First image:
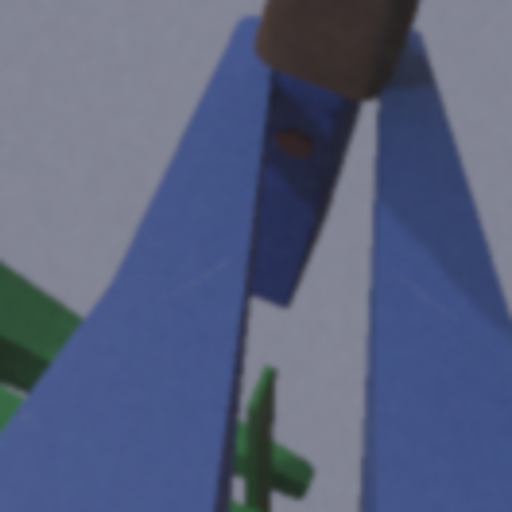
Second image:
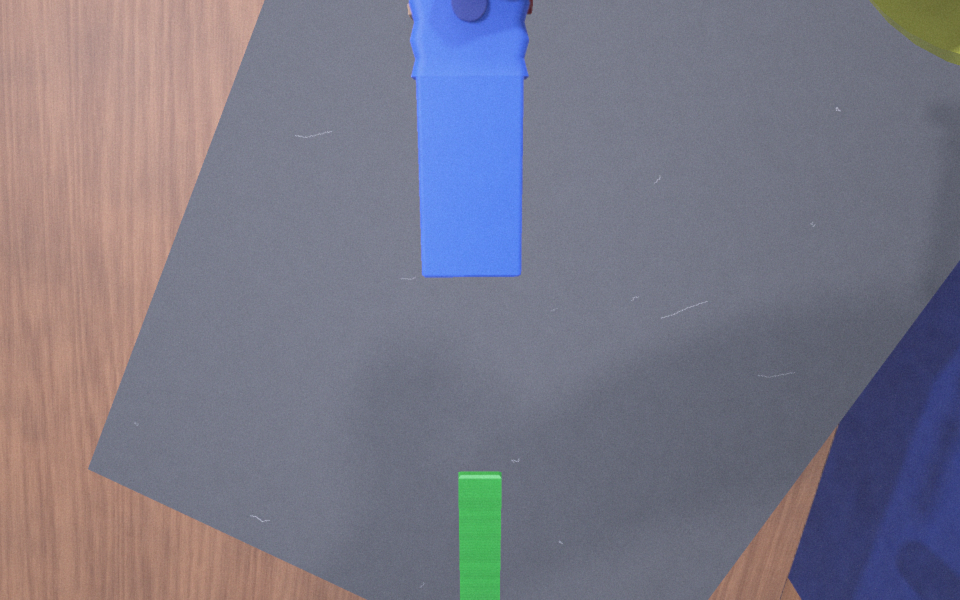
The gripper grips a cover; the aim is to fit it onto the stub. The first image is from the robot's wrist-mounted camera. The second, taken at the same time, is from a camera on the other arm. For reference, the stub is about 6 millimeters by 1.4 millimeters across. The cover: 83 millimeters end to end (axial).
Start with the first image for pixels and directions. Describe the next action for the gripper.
Swing the cover's rear end 6° left, pivoting on its leading end. Shift the cover 1.0 mm left and 0.7 mm towards the camera. Then slide it straight on.

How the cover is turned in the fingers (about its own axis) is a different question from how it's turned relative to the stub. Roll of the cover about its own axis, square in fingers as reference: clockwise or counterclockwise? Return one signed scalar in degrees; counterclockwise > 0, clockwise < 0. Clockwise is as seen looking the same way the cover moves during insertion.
-16

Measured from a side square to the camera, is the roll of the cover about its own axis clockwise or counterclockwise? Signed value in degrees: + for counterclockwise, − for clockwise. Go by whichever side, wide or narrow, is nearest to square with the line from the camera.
-7
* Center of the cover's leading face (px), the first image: (275, 250)
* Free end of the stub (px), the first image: (261, 386)
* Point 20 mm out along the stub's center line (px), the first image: (263, 302)
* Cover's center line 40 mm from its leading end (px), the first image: (338, 18)
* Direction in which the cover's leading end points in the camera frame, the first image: [-0.15, 0.61, 0.78]
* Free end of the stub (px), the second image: (480, 473)
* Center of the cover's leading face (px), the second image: (471, 270)
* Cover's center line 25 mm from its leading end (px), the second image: (469, 51)
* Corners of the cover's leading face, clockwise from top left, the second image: (426, 265), (517, 264), (521, 277), (421, 278)
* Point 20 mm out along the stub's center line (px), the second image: (480, 343)
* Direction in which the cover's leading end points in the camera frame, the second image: [0.01, 0.96, 0.27]
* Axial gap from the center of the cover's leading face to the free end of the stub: 29.5 mm
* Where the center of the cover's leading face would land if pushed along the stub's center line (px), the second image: (472, 470)
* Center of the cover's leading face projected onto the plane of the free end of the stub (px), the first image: (270, 381)

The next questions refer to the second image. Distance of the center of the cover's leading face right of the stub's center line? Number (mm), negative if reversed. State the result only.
-1.0

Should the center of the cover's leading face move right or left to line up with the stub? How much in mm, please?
Right, 1.0 mm

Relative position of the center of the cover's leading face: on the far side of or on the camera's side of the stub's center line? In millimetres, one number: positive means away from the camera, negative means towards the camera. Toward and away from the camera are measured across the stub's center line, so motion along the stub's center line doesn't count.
0.7

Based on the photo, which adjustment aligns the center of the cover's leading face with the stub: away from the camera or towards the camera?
Towards
